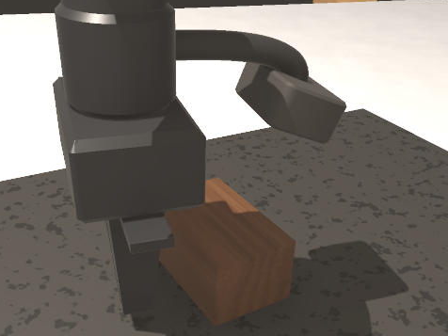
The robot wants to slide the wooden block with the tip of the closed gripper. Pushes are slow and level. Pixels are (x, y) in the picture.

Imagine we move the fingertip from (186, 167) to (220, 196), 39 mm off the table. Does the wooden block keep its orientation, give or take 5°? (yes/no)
no
